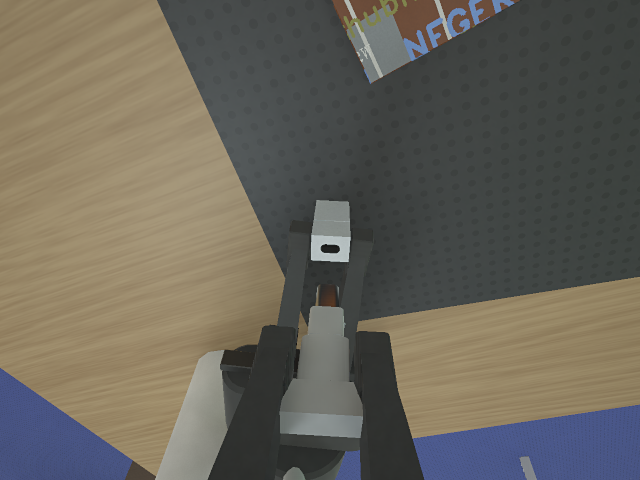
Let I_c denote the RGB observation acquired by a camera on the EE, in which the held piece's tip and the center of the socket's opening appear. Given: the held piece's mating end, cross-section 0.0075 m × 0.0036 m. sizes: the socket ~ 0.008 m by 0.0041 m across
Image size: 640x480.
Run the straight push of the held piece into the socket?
Yes. It's lined up and straight, so slide it straight in.
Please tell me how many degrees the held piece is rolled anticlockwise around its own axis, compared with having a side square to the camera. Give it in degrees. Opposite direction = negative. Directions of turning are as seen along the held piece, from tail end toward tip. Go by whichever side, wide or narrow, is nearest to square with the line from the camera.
0
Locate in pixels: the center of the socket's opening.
(330, 248)
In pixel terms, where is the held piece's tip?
(328, 288)
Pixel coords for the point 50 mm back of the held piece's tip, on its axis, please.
(321, 413)
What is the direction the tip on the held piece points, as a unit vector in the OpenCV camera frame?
[0.04, -0.48, 0.88]
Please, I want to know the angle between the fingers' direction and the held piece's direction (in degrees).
0°
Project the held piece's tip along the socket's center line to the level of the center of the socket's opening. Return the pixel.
(330, 248)
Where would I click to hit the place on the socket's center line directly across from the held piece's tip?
(328, 288)
